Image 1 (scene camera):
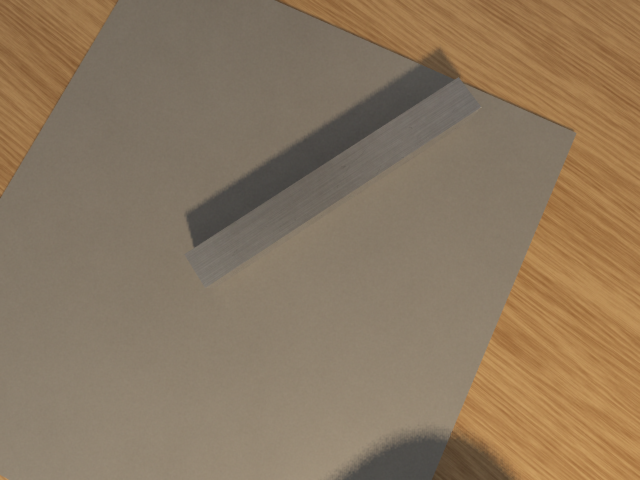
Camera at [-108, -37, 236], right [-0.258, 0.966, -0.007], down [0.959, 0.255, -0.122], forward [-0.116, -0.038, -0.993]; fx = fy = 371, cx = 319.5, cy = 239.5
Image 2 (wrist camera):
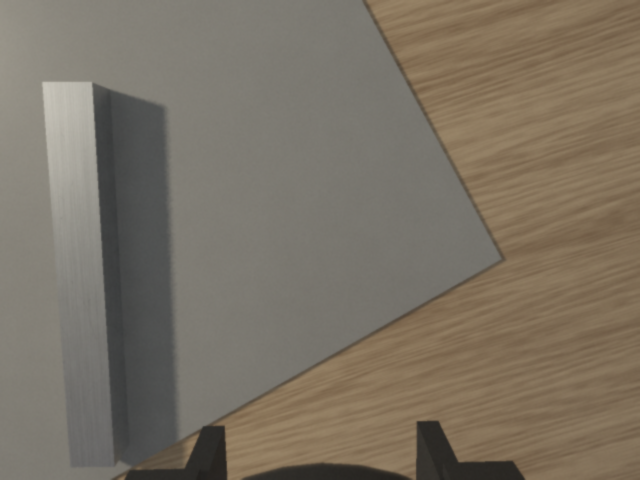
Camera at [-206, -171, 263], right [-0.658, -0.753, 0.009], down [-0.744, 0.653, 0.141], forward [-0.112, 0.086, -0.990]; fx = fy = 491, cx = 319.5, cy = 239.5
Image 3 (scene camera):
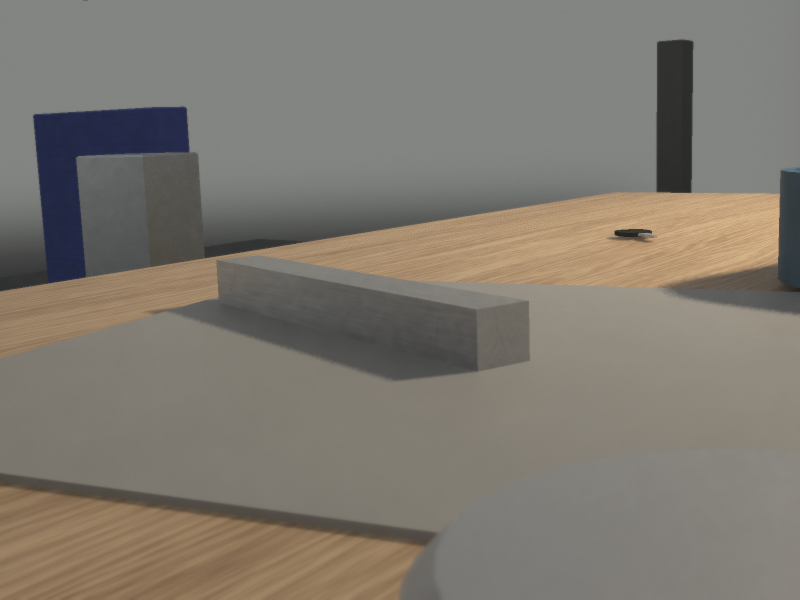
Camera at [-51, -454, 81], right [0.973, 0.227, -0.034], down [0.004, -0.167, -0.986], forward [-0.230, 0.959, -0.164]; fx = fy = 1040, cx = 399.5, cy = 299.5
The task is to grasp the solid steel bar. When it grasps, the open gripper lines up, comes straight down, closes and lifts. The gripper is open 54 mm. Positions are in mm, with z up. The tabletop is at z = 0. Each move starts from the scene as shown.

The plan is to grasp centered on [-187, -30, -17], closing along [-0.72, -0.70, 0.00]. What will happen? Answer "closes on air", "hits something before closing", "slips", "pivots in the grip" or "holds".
hits something before closing

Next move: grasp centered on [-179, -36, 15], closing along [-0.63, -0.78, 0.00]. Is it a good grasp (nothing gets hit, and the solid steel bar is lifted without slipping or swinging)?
Yes

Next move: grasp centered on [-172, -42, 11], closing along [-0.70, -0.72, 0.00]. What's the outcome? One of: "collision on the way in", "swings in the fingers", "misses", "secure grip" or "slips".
secure grip

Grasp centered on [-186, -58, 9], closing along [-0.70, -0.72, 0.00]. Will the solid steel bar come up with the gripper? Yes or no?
No

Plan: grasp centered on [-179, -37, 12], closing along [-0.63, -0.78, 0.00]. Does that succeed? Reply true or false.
true

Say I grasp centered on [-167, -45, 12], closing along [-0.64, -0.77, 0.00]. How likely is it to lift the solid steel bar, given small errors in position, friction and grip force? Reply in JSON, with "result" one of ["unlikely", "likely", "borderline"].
{"result": "likely"}

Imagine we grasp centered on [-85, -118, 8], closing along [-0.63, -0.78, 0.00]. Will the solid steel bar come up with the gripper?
No.

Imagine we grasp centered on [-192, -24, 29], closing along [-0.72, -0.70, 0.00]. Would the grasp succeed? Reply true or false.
false
